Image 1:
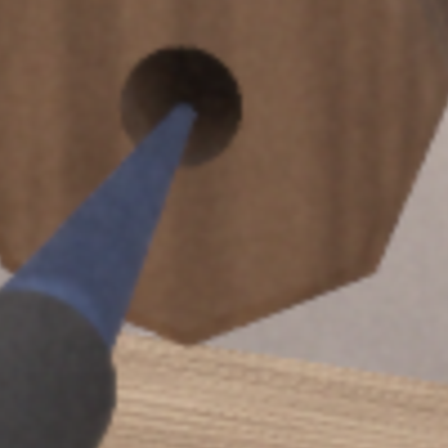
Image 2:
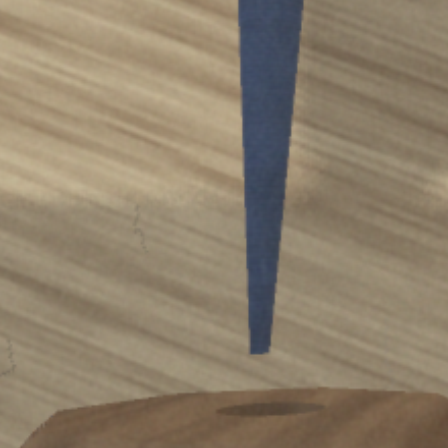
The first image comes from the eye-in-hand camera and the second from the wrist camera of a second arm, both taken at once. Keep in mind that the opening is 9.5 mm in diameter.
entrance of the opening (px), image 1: [181, 107]
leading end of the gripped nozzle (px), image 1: [182, 115]
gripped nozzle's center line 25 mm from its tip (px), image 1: [116, 222]
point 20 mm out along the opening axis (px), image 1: [119, 186]
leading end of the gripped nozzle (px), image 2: [259, 353]
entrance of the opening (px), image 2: [271, 408]
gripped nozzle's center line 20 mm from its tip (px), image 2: [266, 134]
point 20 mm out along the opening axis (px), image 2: [286, 186]
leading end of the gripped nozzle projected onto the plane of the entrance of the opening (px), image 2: [255, 409]
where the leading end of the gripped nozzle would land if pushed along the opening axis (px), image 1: [196, 98]
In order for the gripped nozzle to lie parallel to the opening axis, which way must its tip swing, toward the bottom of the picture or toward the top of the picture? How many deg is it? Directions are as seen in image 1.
0.1° down
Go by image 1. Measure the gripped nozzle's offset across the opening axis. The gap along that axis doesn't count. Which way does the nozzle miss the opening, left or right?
right
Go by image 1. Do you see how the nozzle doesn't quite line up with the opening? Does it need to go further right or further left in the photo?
It needs to go further left.
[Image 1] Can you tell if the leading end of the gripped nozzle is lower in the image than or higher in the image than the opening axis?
higher
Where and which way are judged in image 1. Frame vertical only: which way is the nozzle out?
Toward the top
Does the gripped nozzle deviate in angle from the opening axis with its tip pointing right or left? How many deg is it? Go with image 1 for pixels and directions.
2.3° left
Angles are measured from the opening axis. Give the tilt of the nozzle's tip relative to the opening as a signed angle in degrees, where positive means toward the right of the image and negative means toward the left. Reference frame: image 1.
-2.3°
